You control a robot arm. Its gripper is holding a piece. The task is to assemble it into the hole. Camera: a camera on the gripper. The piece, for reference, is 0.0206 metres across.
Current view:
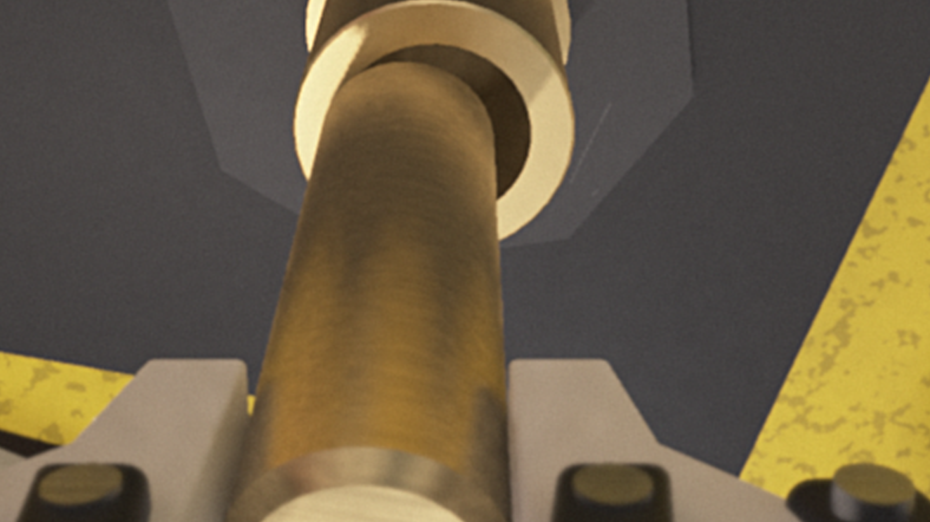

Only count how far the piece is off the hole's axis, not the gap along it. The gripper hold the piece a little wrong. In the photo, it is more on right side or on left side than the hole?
Left side
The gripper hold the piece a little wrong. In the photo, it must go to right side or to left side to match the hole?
Right side
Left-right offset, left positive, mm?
3.1 mm
